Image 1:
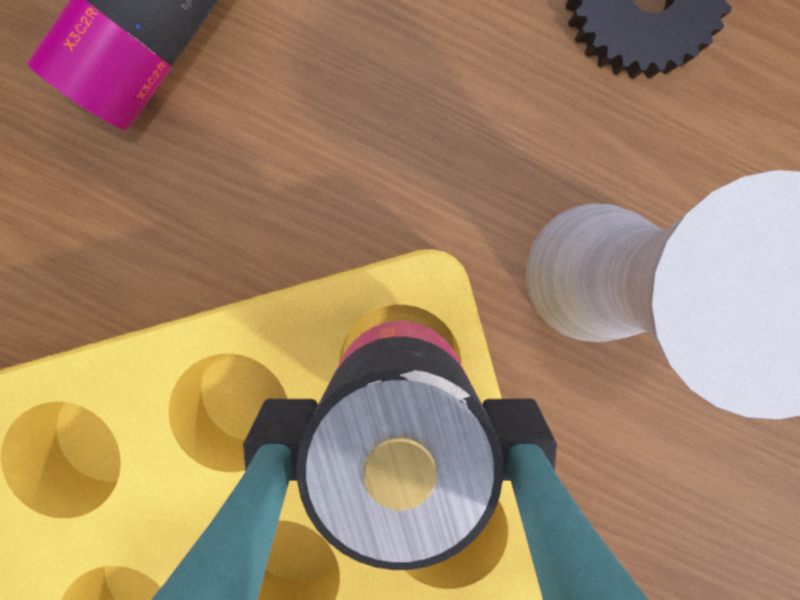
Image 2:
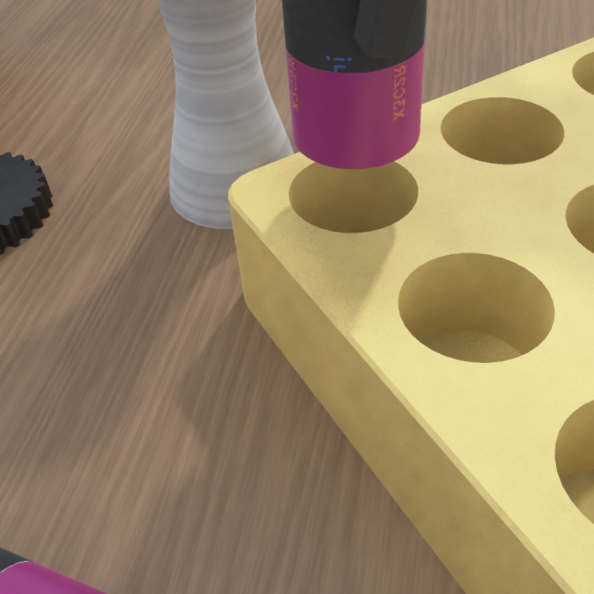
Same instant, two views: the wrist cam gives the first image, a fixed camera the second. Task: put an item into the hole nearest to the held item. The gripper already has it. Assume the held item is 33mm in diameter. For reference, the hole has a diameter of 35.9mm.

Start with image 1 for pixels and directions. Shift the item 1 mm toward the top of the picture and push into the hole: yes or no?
Yes. It's already straight, so go ahead.
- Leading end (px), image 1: (399, 383)
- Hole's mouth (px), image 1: (400, 365)
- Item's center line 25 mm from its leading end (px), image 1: (399, 409)
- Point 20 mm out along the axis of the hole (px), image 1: (399, 380)
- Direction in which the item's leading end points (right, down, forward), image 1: [0.00, -0.09, 1.00]
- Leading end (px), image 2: (355, 133)
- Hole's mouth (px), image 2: (353, 190)
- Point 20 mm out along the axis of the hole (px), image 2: (351, 129)
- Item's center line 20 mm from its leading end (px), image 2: (354, 62)
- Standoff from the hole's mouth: 19 mm
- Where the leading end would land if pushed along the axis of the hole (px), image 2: (356, 190)
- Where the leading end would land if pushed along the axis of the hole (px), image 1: (400, 369)
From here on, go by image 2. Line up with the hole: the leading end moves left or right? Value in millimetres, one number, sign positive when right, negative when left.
-1
